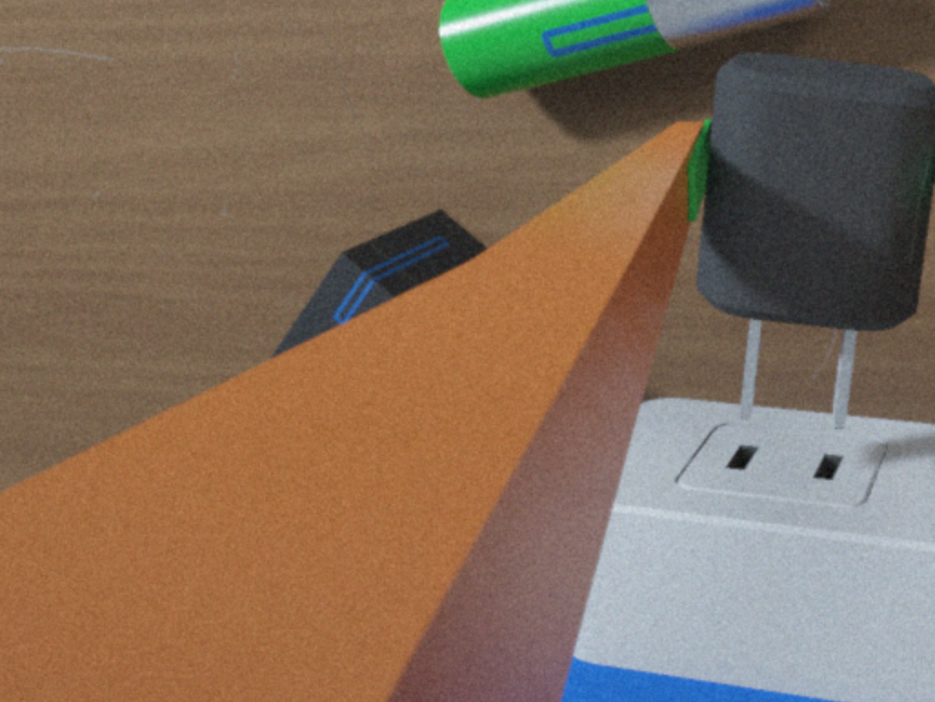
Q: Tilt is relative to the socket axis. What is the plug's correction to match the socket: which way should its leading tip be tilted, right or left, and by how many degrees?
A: Right, 6 degrees
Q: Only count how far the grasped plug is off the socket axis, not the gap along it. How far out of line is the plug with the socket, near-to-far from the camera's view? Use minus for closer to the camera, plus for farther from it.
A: -6 mm
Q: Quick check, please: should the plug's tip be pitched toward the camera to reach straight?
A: Yes
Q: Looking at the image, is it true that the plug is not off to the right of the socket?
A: No
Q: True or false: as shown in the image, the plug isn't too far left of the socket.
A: True
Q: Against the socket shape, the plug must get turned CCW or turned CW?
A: CW
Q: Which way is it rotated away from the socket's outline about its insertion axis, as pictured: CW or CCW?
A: CCW
